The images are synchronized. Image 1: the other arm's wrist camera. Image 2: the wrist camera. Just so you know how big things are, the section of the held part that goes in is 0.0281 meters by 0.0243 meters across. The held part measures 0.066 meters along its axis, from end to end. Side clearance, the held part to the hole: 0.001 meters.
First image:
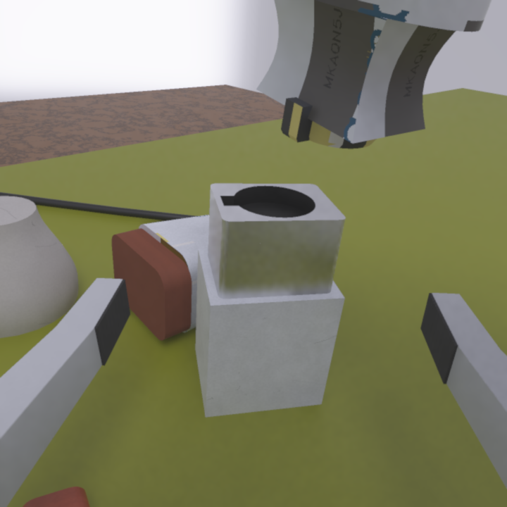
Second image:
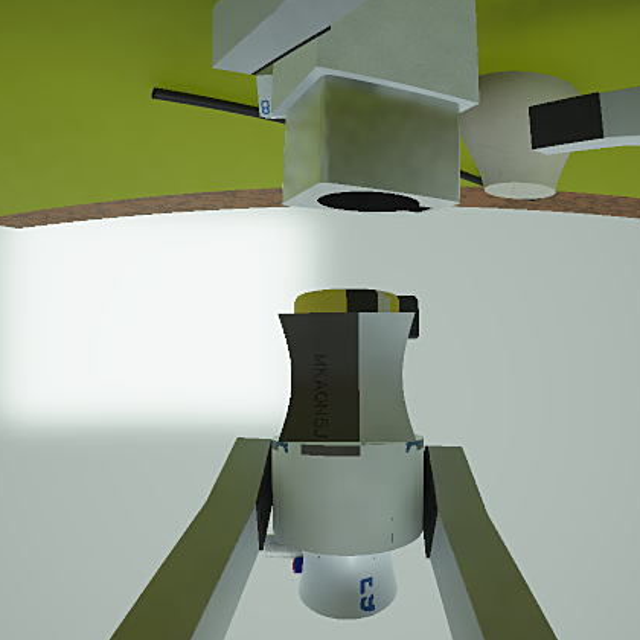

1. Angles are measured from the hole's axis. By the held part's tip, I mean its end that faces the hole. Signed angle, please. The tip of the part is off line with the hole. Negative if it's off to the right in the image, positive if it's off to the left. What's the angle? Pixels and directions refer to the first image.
3.7°
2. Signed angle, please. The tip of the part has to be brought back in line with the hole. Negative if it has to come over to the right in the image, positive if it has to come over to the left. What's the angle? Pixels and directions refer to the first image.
-3.7°
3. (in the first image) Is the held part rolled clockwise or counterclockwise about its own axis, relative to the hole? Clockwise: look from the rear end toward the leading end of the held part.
Counterclockwise
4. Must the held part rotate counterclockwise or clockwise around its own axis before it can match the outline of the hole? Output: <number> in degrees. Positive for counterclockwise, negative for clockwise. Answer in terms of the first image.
-24.3
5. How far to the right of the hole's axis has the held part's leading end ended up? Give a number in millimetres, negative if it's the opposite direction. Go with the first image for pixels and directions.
14
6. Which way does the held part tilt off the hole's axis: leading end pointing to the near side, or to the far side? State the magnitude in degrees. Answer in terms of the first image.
7.5° to the far side
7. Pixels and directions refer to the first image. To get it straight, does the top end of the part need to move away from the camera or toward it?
Away
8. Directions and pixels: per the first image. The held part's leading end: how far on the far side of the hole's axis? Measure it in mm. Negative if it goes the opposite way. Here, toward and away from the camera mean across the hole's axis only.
-8
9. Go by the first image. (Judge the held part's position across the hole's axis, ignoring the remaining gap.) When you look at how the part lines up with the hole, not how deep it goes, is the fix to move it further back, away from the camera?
Yes
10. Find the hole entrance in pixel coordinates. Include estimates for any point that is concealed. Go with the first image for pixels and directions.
(274, 200)
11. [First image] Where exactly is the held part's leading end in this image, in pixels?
(332, 130)
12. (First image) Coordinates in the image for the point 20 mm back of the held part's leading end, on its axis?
(351, 53)
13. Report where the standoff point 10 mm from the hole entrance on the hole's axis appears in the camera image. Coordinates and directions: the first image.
(278, 170)
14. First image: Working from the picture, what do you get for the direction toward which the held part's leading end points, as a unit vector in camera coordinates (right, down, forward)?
[-0.13, 0.79, 0.60]
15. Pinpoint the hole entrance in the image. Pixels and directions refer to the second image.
(368, 202)
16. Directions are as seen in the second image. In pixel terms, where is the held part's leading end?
(346, 298)
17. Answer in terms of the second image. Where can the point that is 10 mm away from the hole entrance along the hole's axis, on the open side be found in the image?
(367, 240)
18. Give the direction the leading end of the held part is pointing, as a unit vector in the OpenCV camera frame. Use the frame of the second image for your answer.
[-0.01, -1.00, 0.01]
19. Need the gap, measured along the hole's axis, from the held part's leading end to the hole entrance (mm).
26
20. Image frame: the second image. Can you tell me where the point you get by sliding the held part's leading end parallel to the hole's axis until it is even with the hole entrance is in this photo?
(350, 188)
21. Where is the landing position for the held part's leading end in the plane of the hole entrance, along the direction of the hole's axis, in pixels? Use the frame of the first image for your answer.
(318, 216)
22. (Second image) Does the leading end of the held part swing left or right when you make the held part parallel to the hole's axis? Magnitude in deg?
2.6° right
